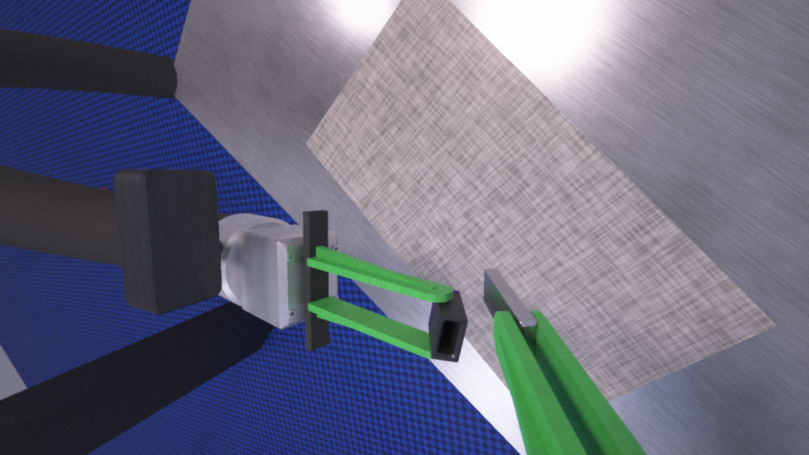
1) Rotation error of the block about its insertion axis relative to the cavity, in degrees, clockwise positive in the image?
-11

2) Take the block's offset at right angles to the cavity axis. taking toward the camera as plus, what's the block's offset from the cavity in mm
+19.3 mm

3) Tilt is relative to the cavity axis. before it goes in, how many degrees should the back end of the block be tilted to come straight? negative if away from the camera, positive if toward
+2°

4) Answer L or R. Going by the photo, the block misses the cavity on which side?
R

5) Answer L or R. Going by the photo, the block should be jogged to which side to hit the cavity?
L

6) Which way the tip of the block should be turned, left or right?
It should be turned to the right.
